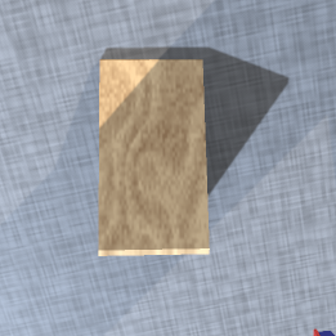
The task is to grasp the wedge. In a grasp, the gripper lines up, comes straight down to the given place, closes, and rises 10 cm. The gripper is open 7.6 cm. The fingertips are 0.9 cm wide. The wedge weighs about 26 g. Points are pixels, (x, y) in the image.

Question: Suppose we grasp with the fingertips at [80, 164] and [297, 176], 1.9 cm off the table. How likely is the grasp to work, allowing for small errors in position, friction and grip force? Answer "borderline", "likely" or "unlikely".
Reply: likely
